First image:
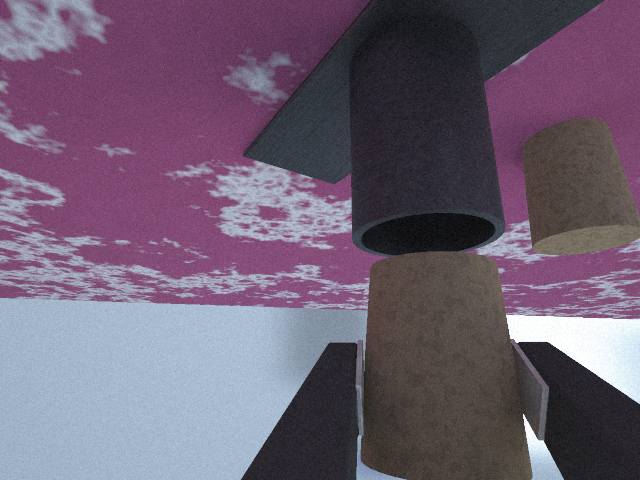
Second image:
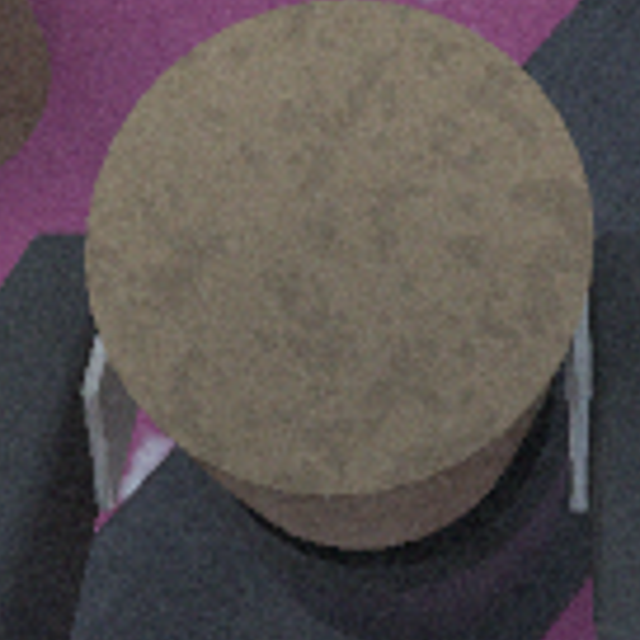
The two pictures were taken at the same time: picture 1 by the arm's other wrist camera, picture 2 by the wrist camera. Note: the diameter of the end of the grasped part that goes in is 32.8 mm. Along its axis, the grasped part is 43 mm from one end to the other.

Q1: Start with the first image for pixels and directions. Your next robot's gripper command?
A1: Move the grasped part 0.8 mm to the left and 1.0 mm further from the camera. Then push it straight in.
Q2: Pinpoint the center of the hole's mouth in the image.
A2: (425, 238)
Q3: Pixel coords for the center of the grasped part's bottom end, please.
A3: (431, 268)
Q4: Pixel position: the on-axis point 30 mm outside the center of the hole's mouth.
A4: (435, 358)
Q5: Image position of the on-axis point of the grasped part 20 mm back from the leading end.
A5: (435, 351)
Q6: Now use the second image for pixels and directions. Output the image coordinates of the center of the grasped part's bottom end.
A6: (365, 371)
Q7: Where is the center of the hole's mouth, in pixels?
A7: (378, 379)
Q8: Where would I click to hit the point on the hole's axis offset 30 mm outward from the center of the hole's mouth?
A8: (355, 297)
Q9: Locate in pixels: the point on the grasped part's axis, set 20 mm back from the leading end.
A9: (355, 315)
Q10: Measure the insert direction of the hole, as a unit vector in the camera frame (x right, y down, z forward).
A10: [0.00, 0.46, 0.89]
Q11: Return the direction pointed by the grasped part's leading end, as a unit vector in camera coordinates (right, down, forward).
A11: [-0.02, 0.46, 0.89]
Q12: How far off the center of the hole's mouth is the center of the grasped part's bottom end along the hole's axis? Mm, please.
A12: 8.5 mm
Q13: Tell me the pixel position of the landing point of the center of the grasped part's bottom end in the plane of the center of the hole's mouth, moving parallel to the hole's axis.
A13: (371, 391)
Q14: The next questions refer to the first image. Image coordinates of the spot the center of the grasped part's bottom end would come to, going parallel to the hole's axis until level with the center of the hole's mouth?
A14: (428, 236)
